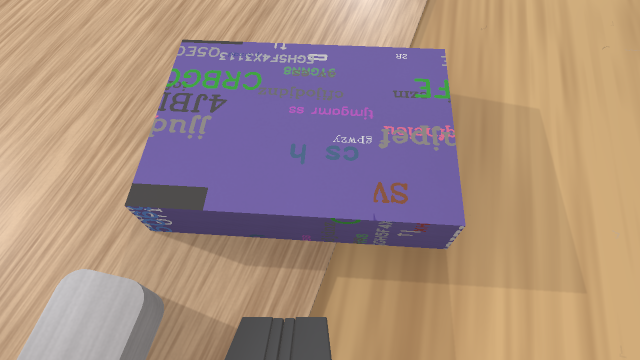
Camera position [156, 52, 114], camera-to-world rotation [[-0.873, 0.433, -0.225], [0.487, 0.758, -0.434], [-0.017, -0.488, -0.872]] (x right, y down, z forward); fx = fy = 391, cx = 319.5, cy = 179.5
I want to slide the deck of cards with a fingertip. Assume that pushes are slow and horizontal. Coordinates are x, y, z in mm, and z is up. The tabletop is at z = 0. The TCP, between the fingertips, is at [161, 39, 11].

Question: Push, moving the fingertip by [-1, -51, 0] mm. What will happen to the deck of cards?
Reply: It slides, and turns clockwise by about 20° (seen from above).

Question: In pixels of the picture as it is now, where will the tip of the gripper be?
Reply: [211, 189]

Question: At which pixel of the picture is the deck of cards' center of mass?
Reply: [304, 136]
